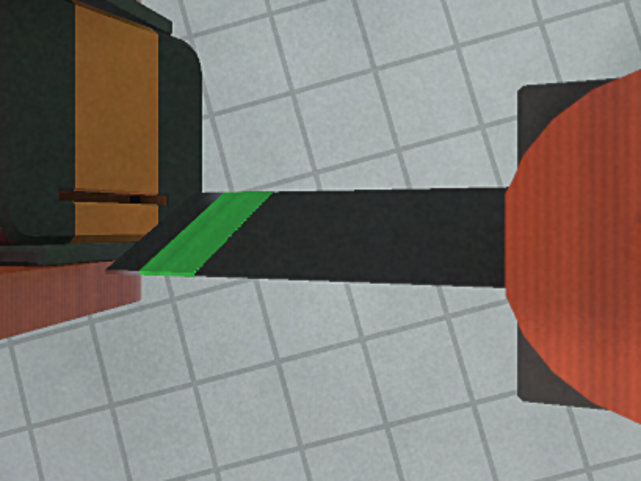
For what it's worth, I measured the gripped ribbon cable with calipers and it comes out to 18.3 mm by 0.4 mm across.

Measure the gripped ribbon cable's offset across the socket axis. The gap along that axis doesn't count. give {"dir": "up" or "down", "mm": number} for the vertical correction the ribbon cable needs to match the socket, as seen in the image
{"dir": "up", "mm": 3.4}
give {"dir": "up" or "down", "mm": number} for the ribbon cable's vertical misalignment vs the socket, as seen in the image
{"dir": "down", "mm": 3.4}
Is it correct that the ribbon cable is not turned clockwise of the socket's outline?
Yes
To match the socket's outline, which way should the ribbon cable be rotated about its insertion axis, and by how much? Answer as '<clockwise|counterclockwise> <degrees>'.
clockwise 25.8
